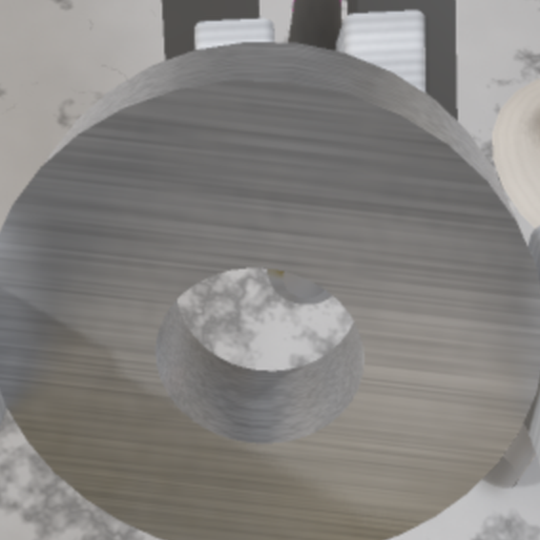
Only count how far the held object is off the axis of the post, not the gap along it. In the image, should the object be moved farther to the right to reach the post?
Yes
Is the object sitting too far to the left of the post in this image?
Yes
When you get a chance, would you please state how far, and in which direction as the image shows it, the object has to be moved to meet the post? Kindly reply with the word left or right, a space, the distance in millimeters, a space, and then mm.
right 4.0 mm
